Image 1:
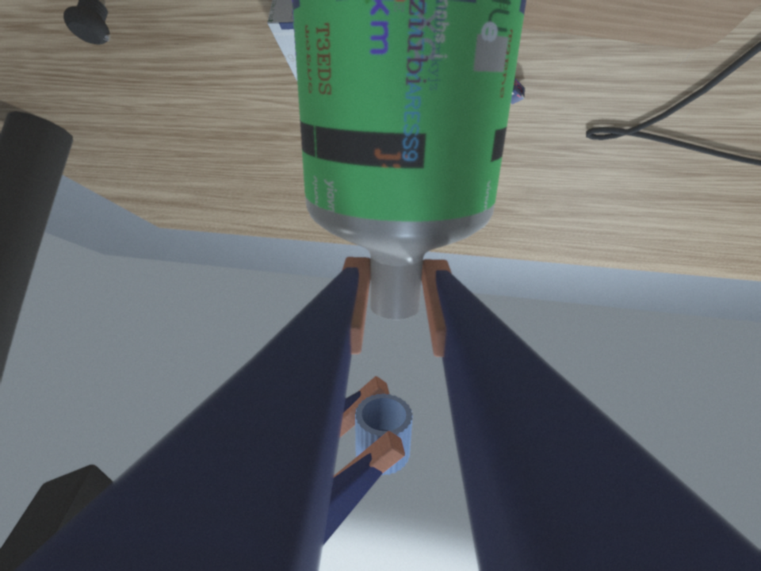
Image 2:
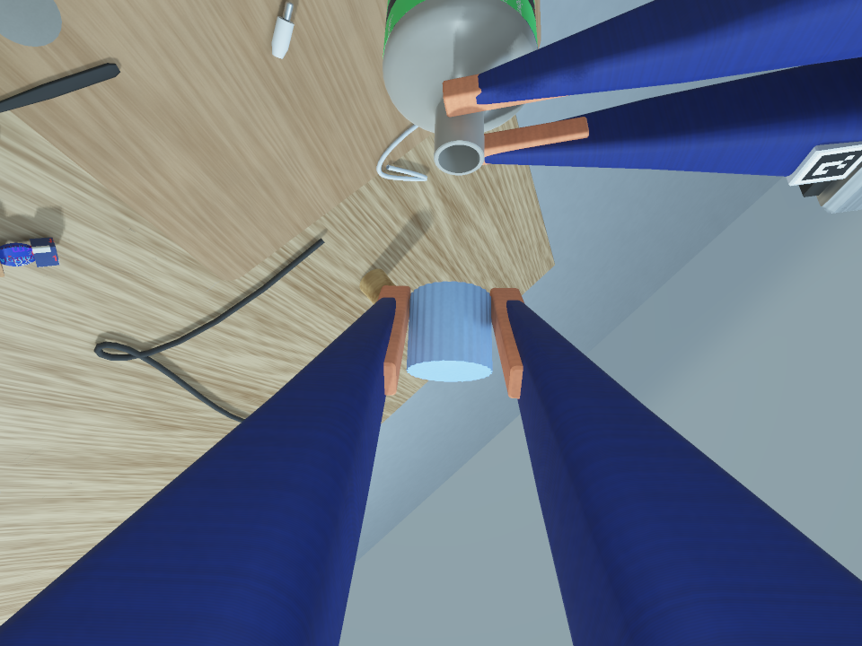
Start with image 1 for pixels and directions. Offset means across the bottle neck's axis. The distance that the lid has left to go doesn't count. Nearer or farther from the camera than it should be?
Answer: farther

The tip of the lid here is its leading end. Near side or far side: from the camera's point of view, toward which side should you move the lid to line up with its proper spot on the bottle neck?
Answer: Near side

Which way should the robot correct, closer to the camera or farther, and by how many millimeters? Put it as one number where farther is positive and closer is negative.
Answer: -2 mm

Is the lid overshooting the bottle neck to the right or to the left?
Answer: left

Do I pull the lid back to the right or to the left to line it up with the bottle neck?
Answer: right
